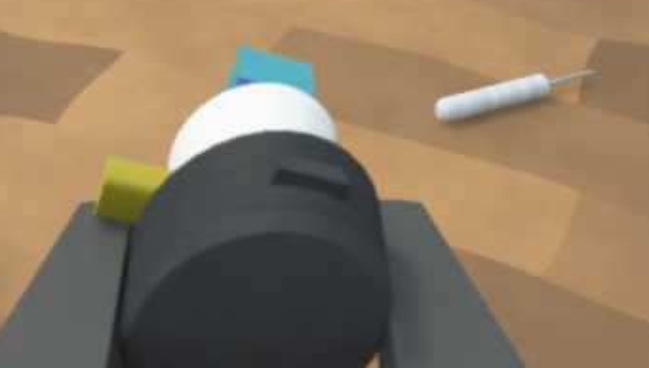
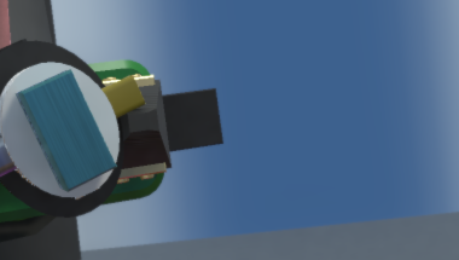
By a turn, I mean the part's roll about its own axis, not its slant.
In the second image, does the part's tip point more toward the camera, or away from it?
toward
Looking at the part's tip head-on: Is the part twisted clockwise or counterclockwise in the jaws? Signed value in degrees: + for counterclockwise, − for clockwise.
18
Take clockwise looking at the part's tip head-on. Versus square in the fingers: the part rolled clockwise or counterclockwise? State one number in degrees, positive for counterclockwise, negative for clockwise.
18
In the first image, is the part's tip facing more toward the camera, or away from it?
away
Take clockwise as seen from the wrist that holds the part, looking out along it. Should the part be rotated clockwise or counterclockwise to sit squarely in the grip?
counterclockwise
